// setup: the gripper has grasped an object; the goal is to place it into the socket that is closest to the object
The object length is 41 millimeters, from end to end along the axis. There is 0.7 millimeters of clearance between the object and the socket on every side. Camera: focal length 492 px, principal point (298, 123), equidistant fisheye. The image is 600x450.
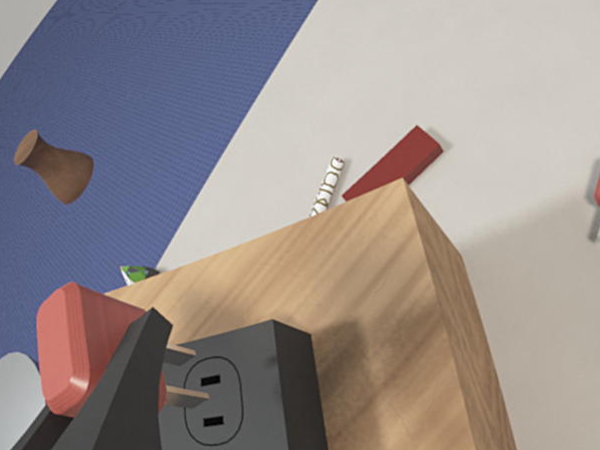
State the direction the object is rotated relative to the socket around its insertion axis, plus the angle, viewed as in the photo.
counterclockwise, 17.7°
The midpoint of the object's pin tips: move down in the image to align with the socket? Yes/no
yes
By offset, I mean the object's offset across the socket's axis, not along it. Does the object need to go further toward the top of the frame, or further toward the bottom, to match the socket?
Further toward the bottom
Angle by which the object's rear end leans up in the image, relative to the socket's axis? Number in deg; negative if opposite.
-0.8
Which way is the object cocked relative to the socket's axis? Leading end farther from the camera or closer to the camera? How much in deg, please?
closer, 3.6°
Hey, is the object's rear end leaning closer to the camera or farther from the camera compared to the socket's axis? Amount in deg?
farther, 3.6°
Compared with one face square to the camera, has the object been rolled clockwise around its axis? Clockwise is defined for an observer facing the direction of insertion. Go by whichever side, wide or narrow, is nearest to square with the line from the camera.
no
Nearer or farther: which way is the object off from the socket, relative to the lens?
Nearer
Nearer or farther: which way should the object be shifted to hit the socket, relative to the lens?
Farther
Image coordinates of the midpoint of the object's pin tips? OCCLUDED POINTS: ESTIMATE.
(194, 379)
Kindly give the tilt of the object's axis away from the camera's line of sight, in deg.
45.9°
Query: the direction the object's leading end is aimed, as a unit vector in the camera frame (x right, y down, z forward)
[0.56, 0.50, 0.66]
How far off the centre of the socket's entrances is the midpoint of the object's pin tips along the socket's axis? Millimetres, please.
19.2 mm
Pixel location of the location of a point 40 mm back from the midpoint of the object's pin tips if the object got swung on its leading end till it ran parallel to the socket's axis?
(64, 343)
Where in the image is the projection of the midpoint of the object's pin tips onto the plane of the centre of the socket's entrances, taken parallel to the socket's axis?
(239, 389)
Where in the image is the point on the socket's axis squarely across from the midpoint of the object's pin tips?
(165, 392)
